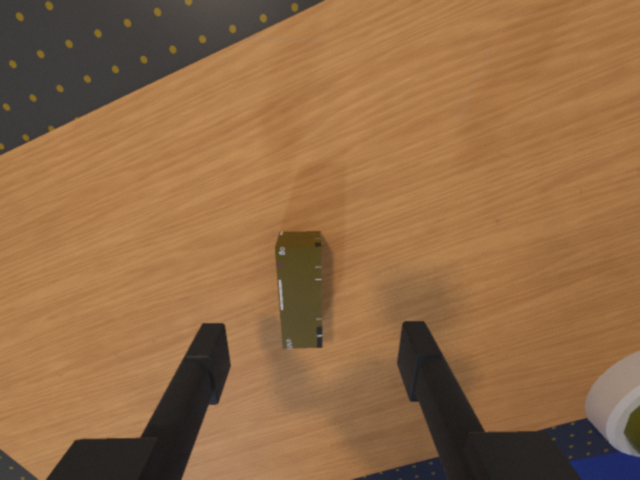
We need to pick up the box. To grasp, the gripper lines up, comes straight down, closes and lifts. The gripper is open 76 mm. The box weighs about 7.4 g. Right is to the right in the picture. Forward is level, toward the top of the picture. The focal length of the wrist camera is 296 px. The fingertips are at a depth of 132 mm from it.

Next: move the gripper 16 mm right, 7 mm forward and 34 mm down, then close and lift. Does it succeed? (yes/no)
yes

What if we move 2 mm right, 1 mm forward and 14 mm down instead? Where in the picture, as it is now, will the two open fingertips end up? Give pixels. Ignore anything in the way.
(240, 322) and (396, 321)

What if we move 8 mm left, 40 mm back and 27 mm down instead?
(235, 366) and (366, 365)
